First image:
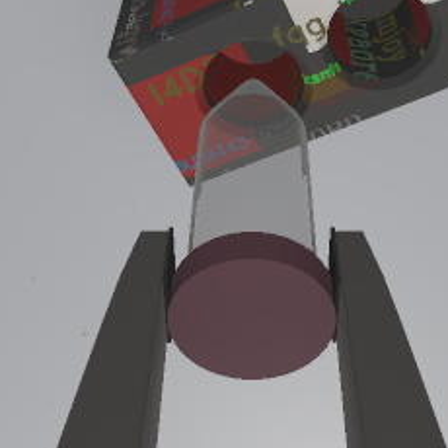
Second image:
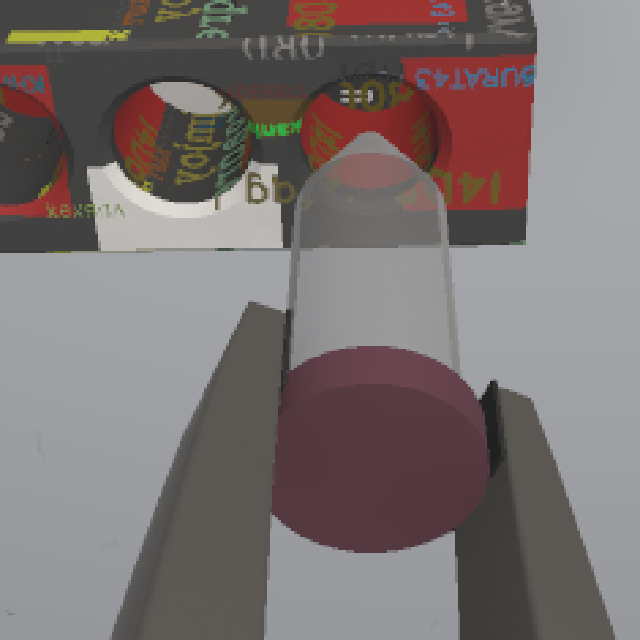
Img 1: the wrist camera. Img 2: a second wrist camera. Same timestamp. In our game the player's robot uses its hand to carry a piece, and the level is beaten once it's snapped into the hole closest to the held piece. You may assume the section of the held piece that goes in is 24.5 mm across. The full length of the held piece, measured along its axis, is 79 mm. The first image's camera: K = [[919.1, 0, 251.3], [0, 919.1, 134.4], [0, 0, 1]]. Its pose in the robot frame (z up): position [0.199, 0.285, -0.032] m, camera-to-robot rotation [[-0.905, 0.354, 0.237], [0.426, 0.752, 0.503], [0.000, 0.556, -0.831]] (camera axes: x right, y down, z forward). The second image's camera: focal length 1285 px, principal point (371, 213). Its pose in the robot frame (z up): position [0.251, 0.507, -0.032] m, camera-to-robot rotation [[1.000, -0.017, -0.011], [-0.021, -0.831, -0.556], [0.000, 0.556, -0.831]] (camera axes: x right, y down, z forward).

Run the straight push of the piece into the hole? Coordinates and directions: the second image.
Yes. It's lined up and straight, so guide it straight in.
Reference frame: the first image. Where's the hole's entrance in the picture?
(253, 89)
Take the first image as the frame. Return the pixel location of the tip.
(253, 89)
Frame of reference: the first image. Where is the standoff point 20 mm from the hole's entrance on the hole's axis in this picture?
(253, 134)
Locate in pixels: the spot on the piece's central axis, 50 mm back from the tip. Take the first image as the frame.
(252, 218)
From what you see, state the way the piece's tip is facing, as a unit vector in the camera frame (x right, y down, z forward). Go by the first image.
[0.00, -0.56, 0.83]
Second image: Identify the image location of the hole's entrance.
(369, 146)
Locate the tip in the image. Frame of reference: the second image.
(369, 147)
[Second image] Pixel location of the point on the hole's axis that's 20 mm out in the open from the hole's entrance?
(369, 209)
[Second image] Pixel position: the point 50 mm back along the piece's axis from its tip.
(371, 326)
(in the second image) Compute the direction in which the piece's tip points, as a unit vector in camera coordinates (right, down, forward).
[0.00, -0.56, 0.83]
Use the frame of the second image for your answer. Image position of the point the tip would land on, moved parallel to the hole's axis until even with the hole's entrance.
(369, 146)
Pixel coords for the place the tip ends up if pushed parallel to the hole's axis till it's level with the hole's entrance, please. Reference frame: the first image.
(253, 89)
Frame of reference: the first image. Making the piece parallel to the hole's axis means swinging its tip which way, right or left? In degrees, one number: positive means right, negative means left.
0
